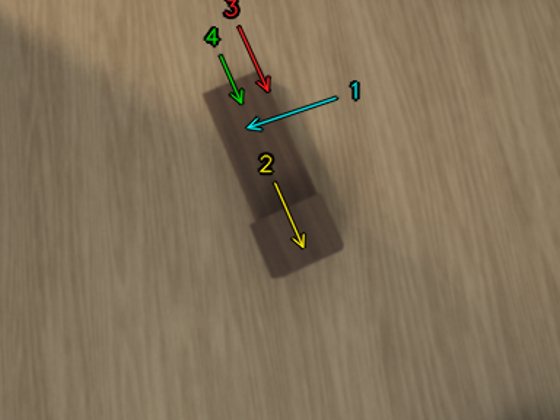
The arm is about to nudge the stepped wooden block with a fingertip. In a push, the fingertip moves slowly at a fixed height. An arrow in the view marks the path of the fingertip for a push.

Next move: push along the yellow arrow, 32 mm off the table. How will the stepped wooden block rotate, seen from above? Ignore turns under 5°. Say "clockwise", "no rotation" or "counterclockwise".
no rotation

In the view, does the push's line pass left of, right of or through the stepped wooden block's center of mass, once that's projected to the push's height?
Through it

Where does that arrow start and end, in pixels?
From (274, 182) to (303, 247)
